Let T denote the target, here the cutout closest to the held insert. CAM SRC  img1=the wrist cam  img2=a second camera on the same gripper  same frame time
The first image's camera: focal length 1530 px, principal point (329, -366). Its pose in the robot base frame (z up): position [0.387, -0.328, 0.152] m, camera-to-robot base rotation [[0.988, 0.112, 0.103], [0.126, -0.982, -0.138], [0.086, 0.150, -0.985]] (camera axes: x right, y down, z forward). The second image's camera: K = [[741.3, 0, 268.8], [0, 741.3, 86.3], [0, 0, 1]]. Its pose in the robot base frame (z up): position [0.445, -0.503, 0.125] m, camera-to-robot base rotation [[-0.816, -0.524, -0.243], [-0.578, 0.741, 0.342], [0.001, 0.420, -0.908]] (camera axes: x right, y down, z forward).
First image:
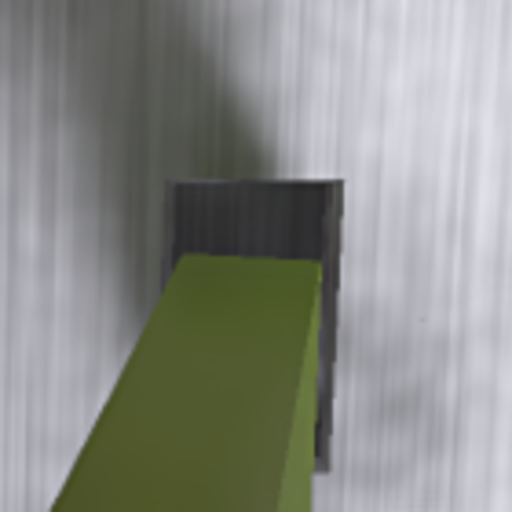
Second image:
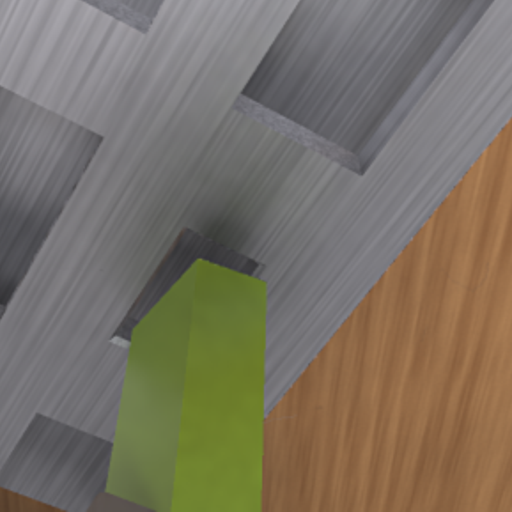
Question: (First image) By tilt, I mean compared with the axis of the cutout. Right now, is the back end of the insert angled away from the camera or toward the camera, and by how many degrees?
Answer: Toward the camera, 16.7 degrees

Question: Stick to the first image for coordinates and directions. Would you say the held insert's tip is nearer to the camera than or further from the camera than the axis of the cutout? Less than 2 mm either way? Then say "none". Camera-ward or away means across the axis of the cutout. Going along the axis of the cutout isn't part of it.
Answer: further

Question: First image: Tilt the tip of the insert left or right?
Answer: Left

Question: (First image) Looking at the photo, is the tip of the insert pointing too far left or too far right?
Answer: It's pointing too far right.

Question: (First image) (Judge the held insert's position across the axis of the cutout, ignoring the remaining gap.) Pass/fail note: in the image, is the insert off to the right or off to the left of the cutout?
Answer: Off to the left

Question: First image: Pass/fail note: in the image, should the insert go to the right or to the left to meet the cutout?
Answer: To the right
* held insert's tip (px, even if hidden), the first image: (246, 405)
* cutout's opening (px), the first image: (248, 328)
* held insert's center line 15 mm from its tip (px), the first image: (228, 470)
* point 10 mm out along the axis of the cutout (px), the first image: (252, 394)
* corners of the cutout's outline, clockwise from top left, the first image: (174, 188), (333, 188), (320, 463), (165, 466)
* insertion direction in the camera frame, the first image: [-0.09, -0.15, 0.98]
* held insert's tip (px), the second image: (197, 303)
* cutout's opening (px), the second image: (185, 304)
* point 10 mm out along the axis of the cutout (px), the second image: (179, 343)
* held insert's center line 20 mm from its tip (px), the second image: (185, 415)
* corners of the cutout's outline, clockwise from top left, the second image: (186, 232), (259, 267), (185, 369), (115, 339)
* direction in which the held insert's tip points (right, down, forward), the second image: [0.02, -0.68, 0.73]
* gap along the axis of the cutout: 5 mm
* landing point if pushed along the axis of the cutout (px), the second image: (199, 287)
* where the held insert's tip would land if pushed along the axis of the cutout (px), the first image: (244, 375)

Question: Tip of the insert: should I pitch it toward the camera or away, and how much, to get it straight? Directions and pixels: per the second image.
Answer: Away, 17.9°

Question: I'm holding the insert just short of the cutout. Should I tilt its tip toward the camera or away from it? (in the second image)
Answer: Away from the camera.

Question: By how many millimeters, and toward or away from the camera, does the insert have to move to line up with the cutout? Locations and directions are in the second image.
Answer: 4 mm away from the camera.

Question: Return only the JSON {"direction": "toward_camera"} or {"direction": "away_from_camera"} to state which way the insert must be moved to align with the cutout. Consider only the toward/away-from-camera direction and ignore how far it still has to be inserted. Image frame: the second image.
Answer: {"direction": "away_from_camera"}
